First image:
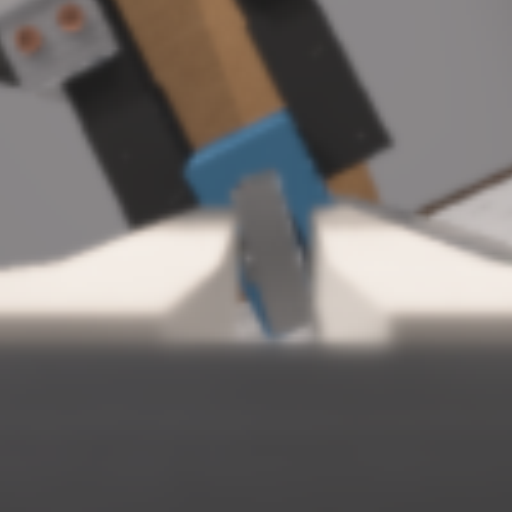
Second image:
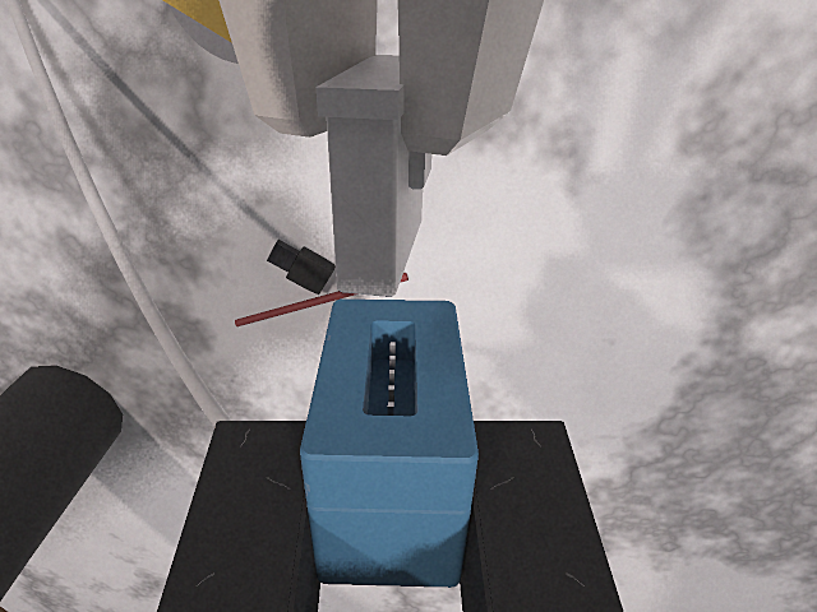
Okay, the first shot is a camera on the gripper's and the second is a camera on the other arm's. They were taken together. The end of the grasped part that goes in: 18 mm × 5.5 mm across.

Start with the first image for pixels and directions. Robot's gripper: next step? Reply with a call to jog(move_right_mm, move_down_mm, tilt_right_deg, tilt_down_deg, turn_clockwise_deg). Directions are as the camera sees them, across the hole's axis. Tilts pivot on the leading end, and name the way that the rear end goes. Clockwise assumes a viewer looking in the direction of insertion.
jog(0.4, 2.6, 0, 0, -9)
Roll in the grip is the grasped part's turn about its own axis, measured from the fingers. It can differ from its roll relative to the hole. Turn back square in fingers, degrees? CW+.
+17°
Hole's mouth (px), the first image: (278, 230)
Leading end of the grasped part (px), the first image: (274, 232)
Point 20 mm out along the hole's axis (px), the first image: (277, 255)
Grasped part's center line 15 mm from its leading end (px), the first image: (273, 253)
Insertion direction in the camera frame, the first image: [0.01, 0.02, 1.00]
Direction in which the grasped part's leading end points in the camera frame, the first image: [0.01, 0.02, 1.00]
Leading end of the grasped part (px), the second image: (384, 252)
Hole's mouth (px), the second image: (391, 362)
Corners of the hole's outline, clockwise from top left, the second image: (371, 320), (415, 321), (418, 416), (362, 415)
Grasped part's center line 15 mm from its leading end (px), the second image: (384, 100)
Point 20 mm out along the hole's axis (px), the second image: (392, 214)
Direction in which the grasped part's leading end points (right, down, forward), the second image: [0.00, 0.84, 0.54]
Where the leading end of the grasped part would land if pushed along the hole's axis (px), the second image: (384, 375)
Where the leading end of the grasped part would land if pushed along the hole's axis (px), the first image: (275, 213)
